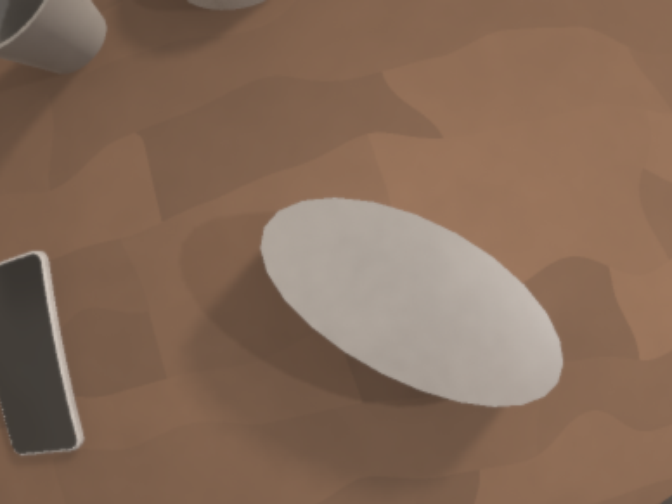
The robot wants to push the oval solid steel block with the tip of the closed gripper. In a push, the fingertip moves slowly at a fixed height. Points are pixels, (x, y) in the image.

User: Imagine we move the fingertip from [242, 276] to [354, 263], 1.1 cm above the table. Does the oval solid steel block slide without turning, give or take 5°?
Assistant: No
